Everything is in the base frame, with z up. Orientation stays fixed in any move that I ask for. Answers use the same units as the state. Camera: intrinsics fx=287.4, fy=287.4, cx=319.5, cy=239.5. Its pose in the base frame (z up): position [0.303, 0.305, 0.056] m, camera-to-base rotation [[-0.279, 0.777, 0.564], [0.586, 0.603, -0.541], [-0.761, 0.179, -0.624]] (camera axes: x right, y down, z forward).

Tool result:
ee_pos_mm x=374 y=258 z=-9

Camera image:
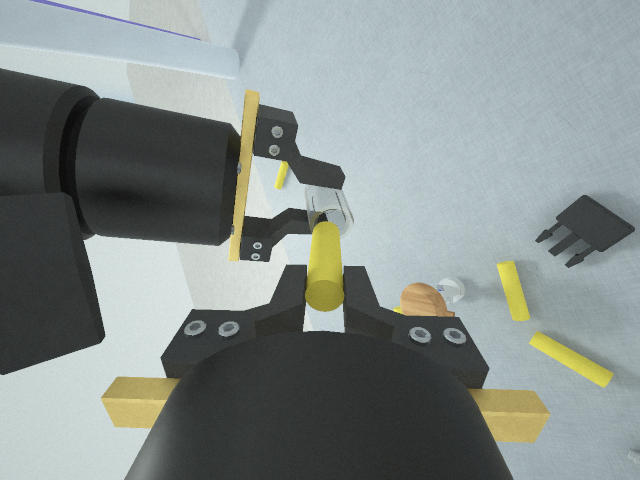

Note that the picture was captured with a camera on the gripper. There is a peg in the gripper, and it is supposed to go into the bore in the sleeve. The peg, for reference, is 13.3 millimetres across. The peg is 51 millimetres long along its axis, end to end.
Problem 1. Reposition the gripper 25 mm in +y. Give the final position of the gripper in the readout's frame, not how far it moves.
x=374 y=283 z=-9
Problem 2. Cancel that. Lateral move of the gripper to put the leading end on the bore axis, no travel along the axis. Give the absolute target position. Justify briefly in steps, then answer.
Now at x=374 y=258 z=-9
Move by x=-5 y=1 z=-2
x: 374 - 5 = 369
y: 258 + 1 = 259
z: -9 - 2 = -11
Answer: x=369 y=259 z=-11
